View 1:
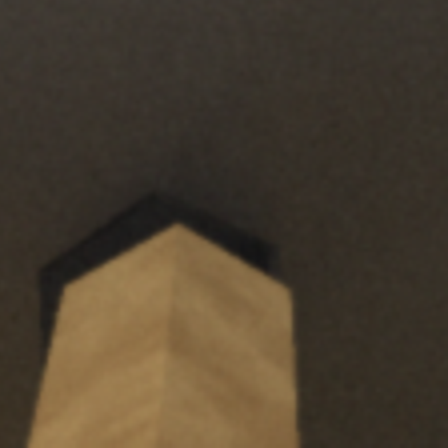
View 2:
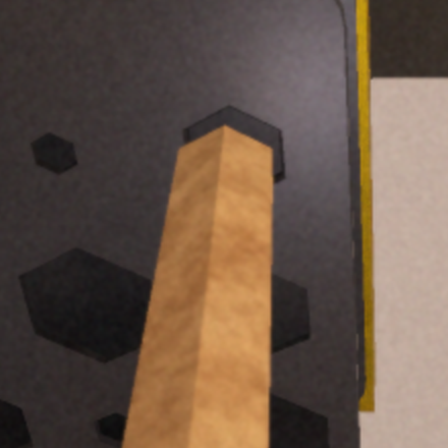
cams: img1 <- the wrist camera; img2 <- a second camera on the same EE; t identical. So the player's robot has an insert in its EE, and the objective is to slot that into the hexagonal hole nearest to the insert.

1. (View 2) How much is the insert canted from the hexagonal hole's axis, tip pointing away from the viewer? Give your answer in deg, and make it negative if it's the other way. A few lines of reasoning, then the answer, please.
Tip at [226, 168]
50 mm back along its center line: [210, 332]
If it were straight, that would be at [178, 339]
The difference has a component of 13.0 px toward the viewer
At about 4.32 px/mm, that's 13.0 / 4.32 = 3.0 mm
Its tail end leans asin(3.0 / 50) = 3° that way, so its tip points away from the viewer
So: 3
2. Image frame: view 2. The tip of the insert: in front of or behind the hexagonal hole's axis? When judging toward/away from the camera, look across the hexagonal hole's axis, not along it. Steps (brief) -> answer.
View 2: tip at [226, 168], hexagonal hole at [234, 154]
View 1: tip at [177, 346], hexagonal hole at [163, 329]
Let g be the gap along the axis, d the offset away from view 2's camera, and s the offset to the right in view 2
s ≈ -0.8 mm
In view 2 it looks 3.2 mm out along the axis: 0.57 g + 0.82 d = 3.2
In view 1 it looks 1.6 mm out along the axis: 0.4 g - 0.84 d - 0.36 s = 1.6
Solving: g = 4.7 mm, d = 0.7 mm
So: behind
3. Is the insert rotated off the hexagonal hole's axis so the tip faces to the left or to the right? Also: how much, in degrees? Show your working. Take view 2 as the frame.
Tip at [226, 168]
50 mm back along its center line: [210, 332]
If it were straight, that would be at [178, 339]
The difference has a component of 29.2 px to the right
At about 6.08 px/mm, that's 29.2 / 6.08 = 4.8 mm
Its tail end leans asin(4.8 / 50) = 6° that way, so its tip points to the left
So: 6° left
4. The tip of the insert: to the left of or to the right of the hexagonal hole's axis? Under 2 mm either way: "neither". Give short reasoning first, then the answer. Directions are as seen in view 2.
Tip at [226, 168], hexagonal hole at [234, 154]
Gap along the axis ≈ 4.7 mm
Pushed straight in, it lands at [230, 156]
Its miss has a component of 3.6 px to the left
Scale that way ≈ 4.64 px/mm
Offset = 3.6 / 4.64 = 0.8 mm
So: neither
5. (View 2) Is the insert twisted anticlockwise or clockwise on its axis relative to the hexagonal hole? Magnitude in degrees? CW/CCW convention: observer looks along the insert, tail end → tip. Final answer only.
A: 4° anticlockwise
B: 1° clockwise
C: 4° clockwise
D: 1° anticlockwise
C
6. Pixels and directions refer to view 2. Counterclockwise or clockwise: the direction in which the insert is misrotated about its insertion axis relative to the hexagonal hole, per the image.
clockwise
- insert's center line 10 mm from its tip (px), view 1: [172, 406]
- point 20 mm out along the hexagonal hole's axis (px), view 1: [178, 441]
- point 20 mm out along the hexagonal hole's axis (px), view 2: [218, 210]
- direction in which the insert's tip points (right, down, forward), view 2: [0.01, -0.50, 0.86]
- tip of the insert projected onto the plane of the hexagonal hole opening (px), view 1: [173, 323]
